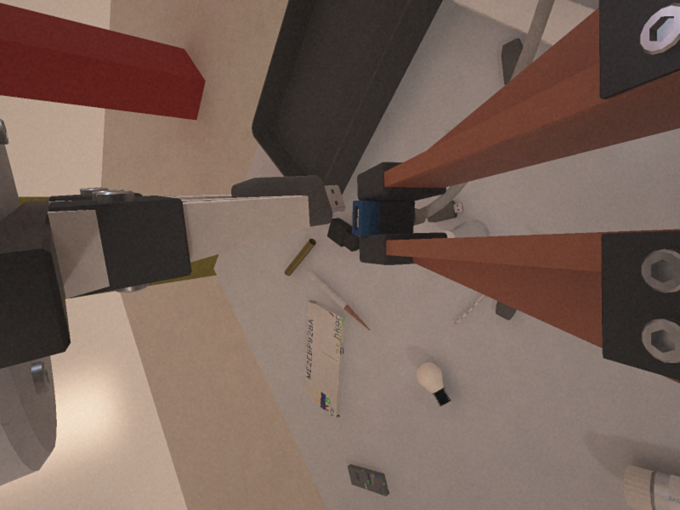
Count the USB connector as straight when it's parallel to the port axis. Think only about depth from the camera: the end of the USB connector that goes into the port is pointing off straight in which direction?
Away from the camera

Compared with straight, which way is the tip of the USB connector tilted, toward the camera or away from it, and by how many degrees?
Away from the camera, 16°

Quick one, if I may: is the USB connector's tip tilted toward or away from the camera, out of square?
Away

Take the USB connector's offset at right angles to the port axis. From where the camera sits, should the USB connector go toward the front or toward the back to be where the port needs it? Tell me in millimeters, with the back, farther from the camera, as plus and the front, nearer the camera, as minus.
+16.8 mm

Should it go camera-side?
No.

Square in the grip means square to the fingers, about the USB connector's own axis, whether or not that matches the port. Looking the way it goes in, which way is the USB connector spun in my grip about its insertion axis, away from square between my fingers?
Counterclockwise

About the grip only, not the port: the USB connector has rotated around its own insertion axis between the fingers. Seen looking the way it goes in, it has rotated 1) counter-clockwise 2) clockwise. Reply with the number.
1

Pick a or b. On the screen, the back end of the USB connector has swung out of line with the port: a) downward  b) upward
a

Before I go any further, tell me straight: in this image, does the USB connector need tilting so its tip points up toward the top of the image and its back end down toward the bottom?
No

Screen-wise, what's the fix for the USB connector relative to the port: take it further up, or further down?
Take it further down on the screen.

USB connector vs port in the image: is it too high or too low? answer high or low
high

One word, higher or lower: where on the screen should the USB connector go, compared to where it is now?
lower

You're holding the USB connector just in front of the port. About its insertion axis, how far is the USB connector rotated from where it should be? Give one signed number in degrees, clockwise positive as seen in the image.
-24°
